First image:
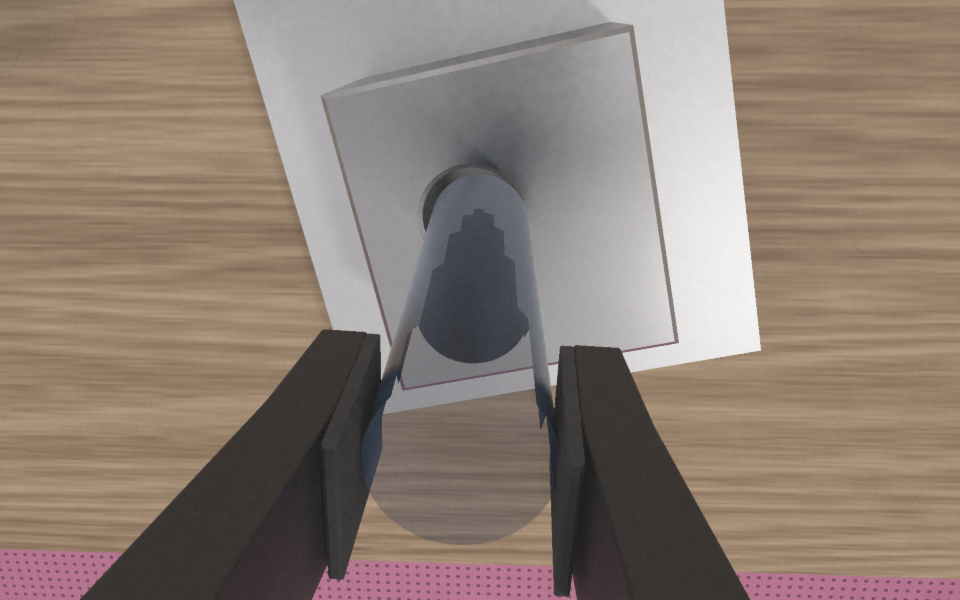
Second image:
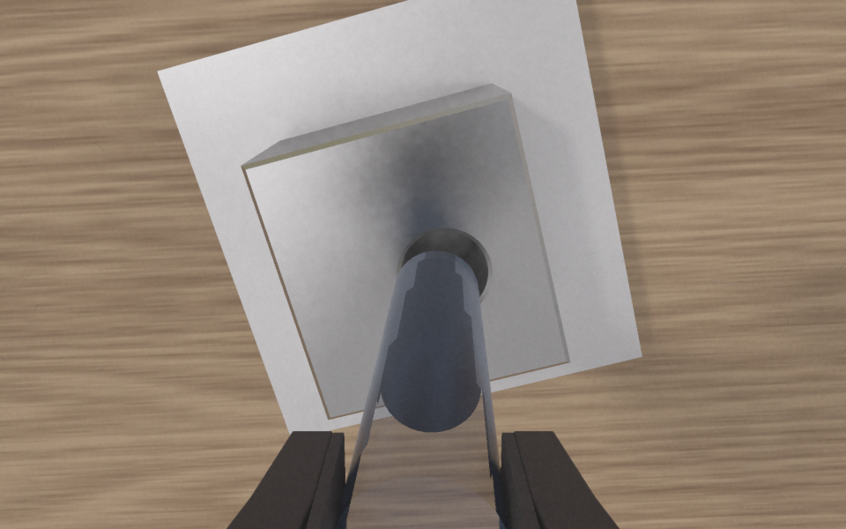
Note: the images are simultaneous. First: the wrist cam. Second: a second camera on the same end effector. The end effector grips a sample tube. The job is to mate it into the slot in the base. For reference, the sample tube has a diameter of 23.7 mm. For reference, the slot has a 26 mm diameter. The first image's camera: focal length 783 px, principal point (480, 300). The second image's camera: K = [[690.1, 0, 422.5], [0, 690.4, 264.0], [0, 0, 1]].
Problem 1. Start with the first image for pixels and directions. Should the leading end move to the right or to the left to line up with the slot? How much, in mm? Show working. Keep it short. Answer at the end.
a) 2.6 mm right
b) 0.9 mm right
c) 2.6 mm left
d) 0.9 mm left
Leading end at (479, 220), slot at (471, 218)
Gap along the axis ≈ 8.8 mm
Pushed straight in, it lands at (481, 212)
Its miss has a component of 10.0 px to the right
Scale that way ≈ 3.84 px/mm
Offset = 10.0 / 3.84 = 2.6 mm
Answer: c
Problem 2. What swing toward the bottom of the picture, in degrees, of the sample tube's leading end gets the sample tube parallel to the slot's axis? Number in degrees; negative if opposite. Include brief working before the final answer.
Leading end at (479, 220)
50 mm back along its center line: (474, 290)
If it were straight, that would be at (464, 286)
The difference has a component of 3.6 px toward the bottom of the picture
At about 4.99 px/mm, that's 3.6 / 4.99 = 0.7 mm
Its rear end leans asin(0.7 / 50) = 1° that way, so its leading end points toward the top of the picture
Answer: 1
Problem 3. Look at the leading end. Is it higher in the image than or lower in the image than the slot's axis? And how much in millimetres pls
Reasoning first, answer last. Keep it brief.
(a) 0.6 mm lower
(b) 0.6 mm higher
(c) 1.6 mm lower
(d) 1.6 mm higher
Leading end at (479, 220), slot at (471, 218)
Gap along the axis ≈ 8.8 mm
Pushed straight in, it lands at (481, 212)
Its miss has a component of 6.1 px toward the top of the picture
Scale that way ≈ 3.76 px/mm
Offset = 6.1 / 3.76 = 1.6 mm
Answer: d
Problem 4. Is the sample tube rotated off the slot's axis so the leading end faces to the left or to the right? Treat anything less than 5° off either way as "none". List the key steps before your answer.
Leading end at (479, 220)
50 mm back along its center line: (474, 290)
If it were straight, that would be at (464, 286)
The difference has a component of 10.0 px to the right
At about 5.28 px/mm, that's 10.0 / 5.28 = 1.9 mm
Its rear end leans asin(1.9 / 50) = 2° that way, so its leading end points to the left
Answer: none
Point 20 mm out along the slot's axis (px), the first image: (465, 239)
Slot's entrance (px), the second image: (444, 274)
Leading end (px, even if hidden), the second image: (436, 290)
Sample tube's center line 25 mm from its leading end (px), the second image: (434, 322)
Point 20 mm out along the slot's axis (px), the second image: (446, 297)
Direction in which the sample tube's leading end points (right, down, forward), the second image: [0.04, -0.29, 0.96]
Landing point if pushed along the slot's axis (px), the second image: (436, 280)
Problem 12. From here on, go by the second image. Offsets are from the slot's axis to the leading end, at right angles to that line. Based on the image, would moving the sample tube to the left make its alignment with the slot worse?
Yes
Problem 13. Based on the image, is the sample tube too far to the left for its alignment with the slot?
Yes
